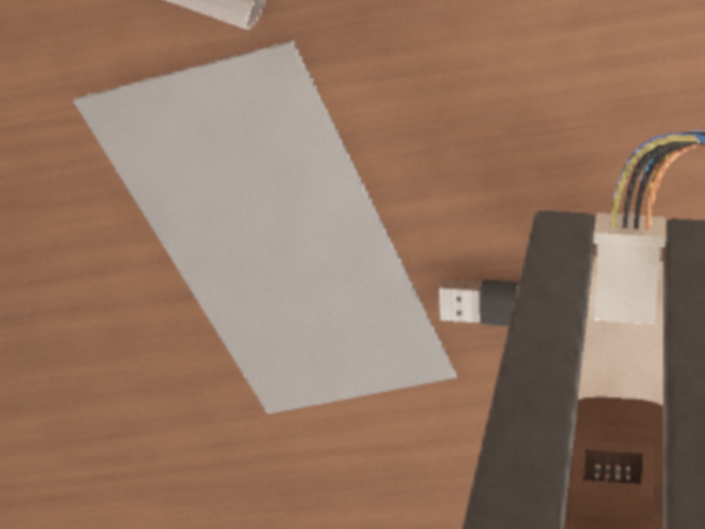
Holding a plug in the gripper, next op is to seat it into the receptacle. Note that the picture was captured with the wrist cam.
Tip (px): (625,312)
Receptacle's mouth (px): (613,466)
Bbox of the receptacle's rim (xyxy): [582, 449, 642, 484]
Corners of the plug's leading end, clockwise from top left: (596,299), (654,303), (654,324), (594,320)
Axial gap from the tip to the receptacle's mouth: 32.4 mm
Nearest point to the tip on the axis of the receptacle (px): (620,338)
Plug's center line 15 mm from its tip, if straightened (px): (628,246)
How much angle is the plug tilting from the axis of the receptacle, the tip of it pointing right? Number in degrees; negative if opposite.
0
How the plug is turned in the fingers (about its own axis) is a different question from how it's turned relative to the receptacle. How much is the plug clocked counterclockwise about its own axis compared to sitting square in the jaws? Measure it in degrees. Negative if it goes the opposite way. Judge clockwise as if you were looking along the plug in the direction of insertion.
0
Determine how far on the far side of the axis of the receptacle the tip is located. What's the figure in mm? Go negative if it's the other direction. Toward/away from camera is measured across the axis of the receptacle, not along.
+6.8
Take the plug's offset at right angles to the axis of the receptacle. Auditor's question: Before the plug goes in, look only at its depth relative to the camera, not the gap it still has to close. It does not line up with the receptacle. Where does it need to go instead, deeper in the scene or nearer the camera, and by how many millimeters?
Nearer the camera, 6.8 mm
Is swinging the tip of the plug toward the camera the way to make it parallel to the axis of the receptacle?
No
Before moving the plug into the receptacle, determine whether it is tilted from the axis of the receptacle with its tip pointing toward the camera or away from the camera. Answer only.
Toward
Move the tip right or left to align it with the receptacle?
Left
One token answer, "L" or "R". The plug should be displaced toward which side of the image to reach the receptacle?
L
